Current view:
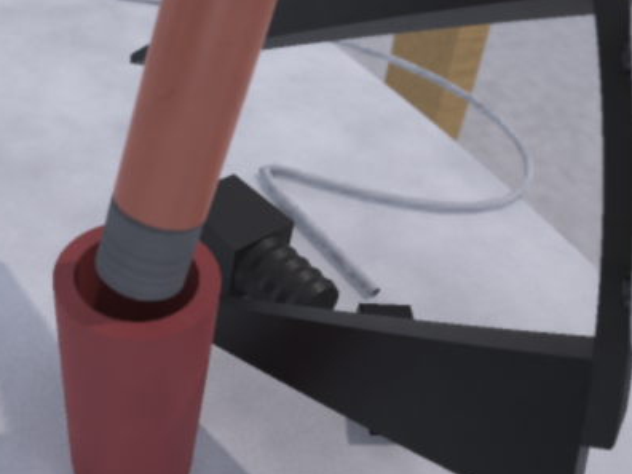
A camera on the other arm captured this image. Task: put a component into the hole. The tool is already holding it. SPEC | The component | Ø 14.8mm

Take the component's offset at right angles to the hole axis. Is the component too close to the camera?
Yes.
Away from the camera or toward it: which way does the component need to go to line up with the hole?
away
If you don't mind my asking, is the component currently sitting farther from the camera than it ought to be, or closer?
closer
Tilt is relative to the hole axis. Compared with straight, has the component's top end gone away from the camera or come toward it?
Away
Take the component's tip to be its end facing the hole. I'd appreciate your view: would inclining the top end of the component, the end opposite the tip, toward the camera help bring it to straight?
Yes
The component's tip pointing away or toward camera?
toward
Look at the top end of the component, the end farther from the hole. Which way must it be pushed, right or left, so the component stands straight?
Left
